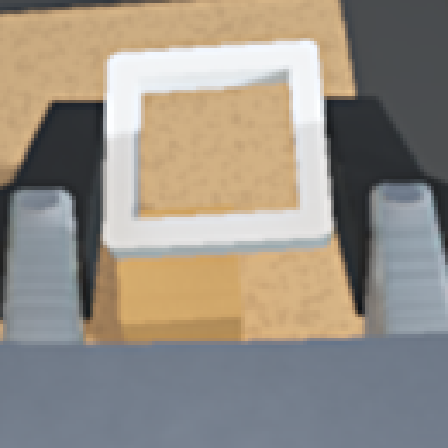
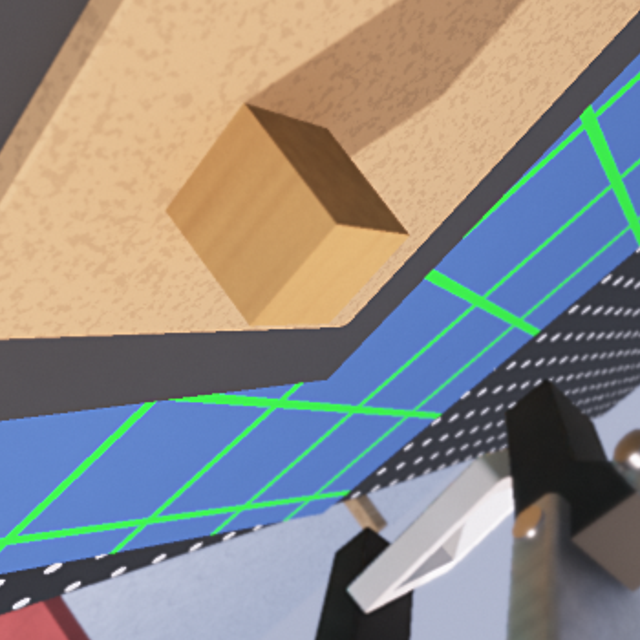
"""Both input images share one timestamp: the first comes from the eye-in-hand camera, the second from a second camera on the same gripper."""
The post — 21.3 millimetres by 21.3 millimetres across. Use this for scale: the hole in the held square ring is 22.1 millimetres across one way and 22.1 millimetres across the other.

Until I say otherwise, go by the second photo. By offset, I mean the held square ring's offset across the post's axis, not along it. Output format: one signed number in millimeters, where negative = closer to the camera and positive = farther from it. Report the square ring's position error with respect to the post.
3.5
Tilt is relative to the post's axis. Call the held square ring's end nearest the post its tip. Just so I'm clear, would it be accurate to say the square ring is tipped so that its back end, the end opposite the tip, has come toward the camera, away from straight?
Yes
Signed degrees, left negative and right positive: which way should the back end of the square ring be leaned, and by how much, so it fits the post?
-4°
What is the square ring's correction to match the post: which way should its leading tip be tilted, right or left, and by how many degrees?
Right, 4 degrees
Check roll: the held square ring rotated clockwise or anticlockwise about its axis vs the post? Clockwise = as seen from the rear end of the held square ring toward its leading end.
clockwise
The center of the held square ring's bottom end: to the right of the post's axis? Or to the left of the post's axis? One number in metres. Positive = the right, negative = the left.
-0.0065
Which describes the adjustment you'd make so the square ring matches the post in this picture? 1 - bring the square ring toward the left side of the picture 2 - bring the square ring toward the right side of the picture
2
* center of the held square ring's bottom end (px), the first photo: (217, 155)
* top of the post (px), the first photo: (177, 263)
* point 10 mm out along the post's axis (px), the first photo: (175, 241)
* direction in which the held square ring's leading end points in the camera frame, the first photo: [0.06, 0.49, 0.87]
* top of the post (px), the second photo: (332, 279)
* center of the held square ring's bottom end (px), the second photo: (452, 509)
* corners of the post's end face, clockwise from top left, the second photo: (336, 224), (410, 235), (328, 323), (249, 326)
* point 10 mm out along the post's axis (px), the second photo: (369, 328)
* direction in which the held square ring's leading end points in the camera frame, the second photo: [-0.64, -0.75, 0.16]
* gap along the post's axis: 0.0397 m
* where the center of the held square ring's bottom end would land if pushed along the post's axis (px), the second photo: (304, 311)
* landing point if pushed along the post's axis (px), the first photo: (219, 259)
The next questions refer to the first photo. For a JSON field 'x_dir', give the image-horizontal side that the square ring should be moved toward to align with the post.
left
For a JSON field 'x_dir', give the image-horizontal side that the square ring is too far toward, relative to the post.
right
